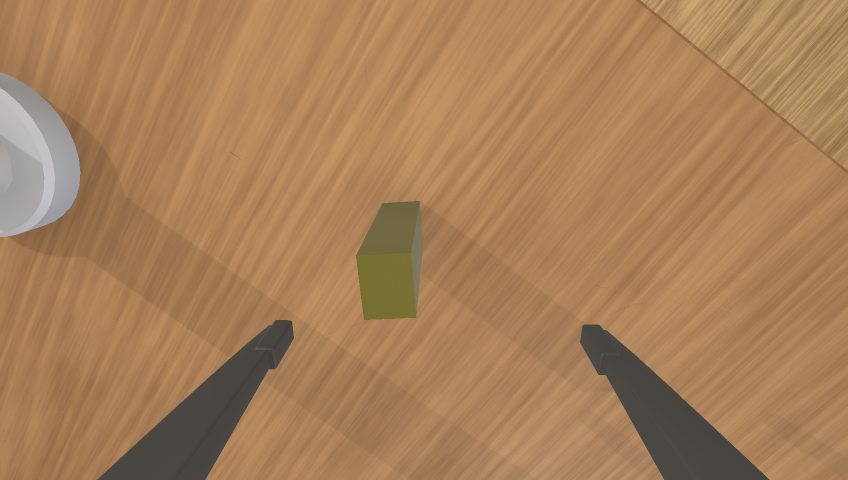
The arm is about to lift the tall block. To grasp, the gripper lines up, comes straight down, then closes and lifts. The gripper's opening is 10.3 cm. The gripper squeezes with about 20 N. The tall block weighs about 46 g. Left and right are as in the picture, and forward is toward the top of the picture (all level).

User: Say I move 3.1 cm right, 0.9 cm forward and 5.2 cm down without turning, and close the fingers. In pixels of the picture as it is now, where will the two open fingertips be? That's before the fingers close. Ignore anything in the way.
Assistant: [393, 254] and [615, 257]

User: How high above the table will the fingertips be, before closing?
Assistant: 5.1 cm

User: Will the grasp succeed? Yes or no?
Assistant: No

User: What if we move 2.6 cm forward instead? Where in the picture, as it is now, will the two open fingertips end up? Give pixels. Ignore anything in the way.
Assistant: [285, 263] and [590, 266]

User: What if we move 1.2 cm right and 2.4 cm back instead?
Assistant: [330, 385] and [604, 390]
